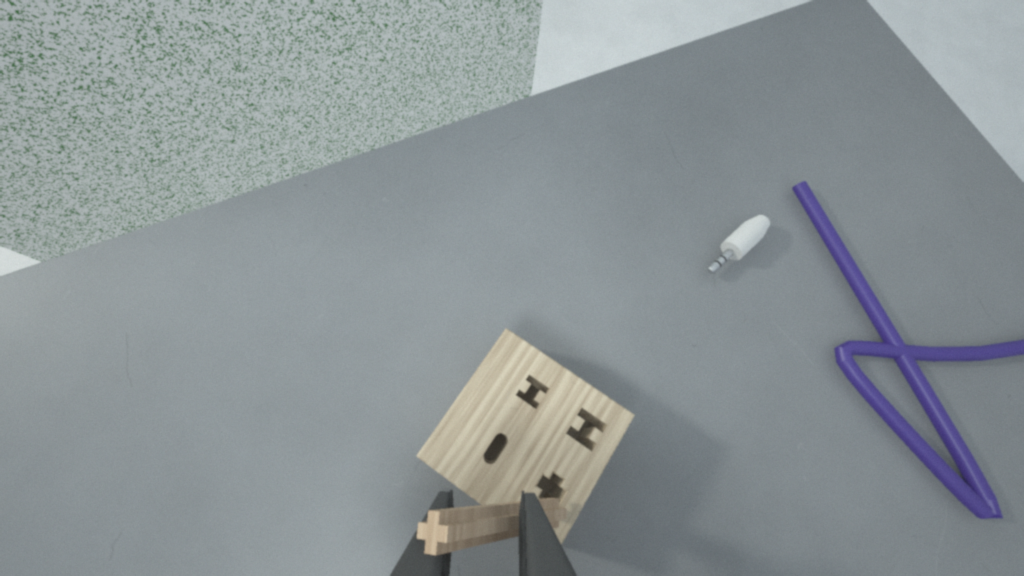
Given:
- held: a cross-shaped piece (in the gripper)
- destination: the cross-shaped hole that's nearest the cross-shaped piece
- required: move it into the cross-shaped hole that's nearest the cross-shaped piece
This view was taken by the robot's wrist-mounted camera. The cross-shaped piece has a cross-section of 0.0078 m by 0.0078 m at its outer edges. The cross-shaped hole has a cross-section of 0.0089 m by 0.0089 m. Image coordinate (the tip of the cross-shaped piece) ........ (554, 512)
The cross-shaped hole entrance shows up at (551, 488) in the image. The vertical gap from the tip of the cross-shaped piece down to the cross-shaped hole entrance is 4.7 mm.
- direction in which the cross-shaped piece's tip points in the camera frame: [0.51, 0.32, 0.80]

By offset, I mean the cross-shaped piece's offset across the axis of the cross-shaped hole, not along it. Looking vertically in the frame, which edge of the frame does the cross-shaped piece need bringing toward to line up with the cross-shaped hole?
The top edge

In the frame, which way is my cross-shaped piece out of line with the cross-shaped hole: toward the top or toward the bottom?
bottom

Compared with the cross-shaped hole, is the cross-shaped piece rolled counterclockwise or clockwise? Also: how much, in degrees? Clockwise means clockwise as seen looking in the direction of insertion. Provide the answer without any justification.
counterclockwise, 33.0°

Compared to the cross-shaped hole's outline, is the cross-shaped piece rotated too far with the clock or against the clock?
against

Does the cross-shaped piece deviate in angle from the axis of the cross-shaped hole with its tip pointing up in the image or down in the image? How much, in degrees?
down, 3.9°

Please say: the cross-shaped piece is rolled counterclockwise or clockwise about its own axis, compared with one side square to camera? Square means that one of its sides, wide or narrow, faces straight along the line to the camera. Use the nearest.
clockwise
